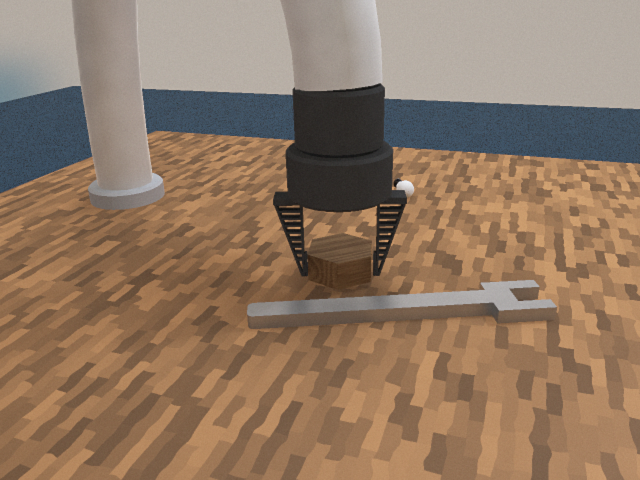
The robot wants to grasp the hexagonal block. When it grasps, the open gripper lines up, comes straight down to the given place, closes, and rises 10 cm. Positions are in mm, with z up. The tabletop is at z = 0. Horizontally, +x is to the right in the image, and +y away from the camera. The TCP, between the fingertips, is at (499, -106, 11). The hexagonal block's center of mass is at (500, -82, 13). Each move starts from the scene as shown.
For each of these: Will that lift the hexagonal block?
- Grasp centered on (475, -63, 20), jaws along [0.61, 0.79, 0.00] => No
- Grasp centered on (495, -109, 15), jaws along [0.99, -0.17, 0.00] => No
